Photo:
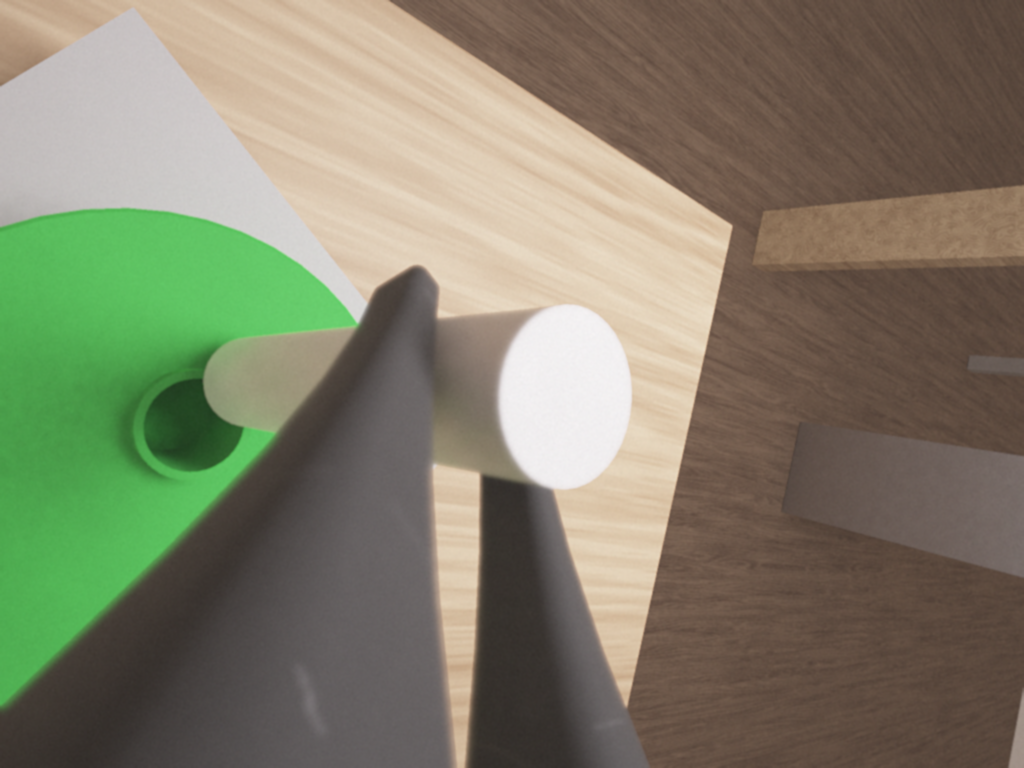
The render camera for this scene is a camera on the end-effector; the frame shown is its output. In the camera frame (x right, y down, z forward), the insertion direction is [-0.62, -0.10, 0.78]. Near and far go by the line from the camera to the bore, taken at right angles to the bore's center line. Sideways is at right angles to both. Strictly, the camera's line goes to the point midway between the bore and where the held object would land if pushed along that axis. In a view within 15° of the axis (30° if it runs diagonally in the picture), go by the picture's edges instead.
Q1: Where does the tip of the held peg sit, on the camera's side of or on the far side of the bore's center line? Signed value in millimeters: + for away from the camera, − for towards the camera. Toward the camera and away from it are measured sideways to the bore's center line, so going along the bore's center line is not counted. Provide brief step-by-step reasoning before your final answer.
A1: Tip at [250, 382], bore at [195, 425]
Gap along the axis ≈ 2.0 mm
Pushed straight in, it lands at [247, 381]
Its miss has a component of 25.5 px away from the camera
Scale that way ≈ 4.55 px/mm
Offset = 25.5 / 4.55 = 5.6 mm
Answer: +5.6

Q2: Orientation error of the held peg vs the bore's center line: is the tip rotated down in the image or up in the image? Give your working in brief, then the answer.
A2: Tip at [250, 382]
50 mm back along its center line: [354, 386]
If it were straight, that would be at [349, 413]
The difference has a component of 26.3 px up in the image
At about 6.01 px/mm, that's 26.3 / 6.01 = 4.4 mm
Its tail end leans asin(4.4 / 50) = 5° that way, so its tip points down in the image
Answer: down

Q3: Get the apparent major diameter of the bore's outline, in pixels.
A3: 102 px

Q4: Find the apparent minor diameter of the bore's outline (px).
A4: 92 px

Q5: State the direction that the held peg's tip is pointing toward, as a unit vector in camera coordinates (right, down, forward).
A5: [-0.63, -0.02, 0.77]

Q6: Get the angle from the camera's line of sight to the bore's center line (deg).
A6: 17°

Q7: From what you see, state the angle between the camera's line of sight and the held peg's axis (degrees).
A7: 19°

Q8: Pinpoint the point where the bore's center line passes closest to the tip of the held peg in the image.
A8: [198, 426]
